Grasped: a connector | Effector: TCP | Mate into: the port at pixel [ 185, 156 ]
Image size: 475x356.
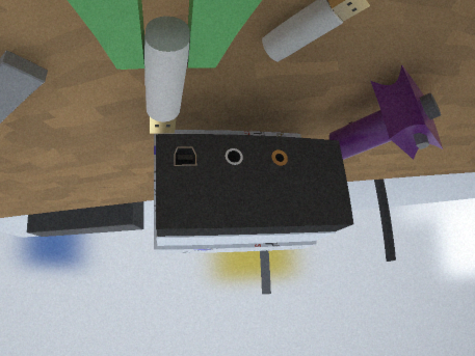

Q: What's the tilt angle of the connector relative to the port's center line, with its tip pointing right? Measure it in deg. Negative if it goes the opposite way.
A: -2
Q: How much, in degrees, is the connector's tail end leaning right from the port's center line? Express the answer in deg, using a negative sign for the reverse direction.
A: +2
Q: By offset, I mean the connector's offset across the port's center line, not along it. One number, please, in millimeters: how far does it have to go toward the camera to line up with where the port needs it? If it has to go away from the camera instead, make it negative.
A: -2 mm
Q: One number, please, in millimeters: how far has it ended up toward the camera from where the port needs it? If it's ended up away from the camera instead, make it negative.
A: +2 mm
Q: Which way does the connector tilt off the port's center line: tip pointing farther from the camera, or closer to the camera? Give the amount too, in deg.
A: 2° farther
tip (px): (161, 124)
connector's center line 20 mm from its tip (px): (163, 90)
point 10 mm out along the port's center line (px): (186, 145)
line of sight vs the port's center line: 25°
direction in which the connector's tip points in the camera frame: [-0.06, 0.21, 0.98]
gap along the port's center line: 29 mm
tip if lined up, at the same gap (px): (190, 121)
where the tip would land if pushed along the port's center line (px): (162, 159)
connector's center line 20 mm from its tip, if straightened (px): (161, 88)
